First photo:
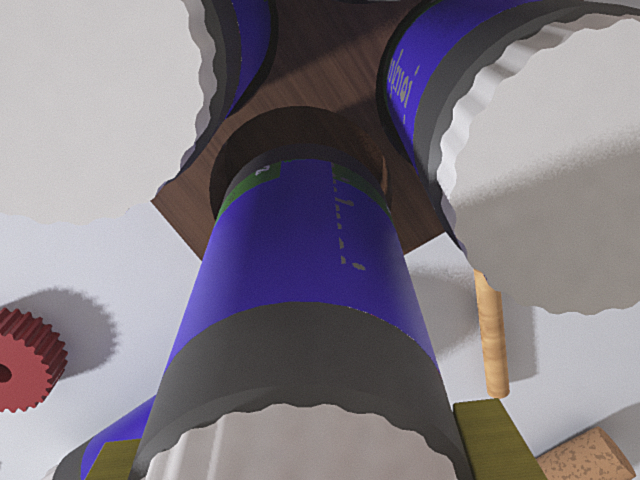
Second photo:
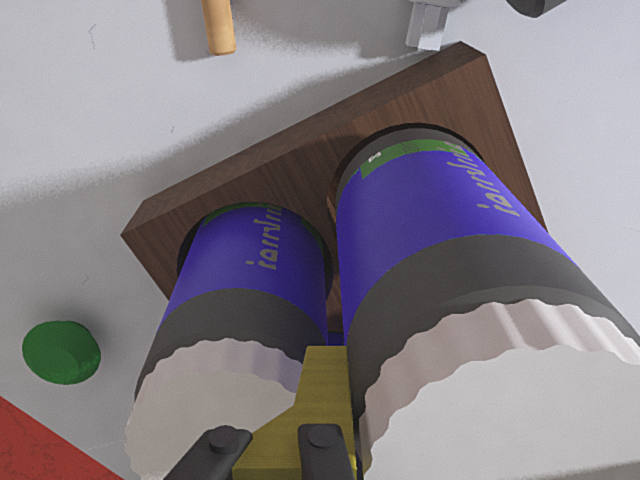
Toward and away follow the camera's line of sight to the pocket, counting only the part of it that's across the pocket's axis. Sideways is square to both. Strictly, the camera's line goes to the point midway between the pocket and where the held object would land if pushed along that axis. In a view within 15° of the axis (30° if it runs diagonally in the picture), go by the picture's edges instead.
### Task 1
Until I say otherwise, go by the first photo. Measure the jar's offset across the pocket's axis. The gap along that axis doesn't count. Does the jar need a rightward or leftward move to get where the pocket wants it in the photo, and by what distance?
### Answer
Leftward, 2.2 mm
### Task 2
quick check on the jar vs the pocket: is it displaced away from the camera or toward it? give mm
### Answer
away from the camera, 4.3 mm
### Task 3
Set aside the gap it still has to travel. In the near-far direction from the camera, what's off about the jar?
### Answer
It's too far from the camera.
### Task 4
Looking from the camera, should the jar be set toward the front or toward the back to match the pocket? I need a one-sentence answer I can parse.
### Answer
It should be set toward the front.
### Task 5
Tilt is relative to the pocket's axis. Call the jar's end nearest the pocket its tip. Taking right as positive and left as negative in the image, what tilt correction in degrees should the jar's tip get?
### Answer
2°
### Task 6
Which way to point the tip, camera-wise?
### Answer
Away from the camera.
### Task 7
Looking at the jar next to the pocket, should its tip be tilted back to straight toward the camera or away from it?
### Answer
Its tip should be tilted back away from the camera.
